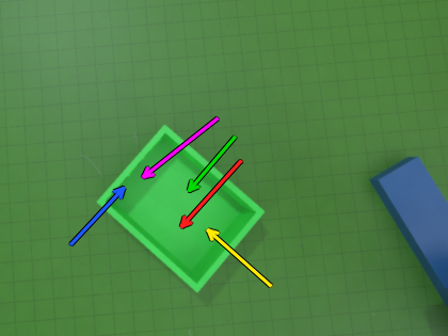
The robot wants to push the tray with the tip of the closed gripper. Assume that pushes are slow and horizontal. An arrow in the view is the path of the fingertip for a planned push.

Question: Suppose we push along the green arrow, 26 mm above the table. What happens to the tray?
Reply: It slides along with almost no turn.
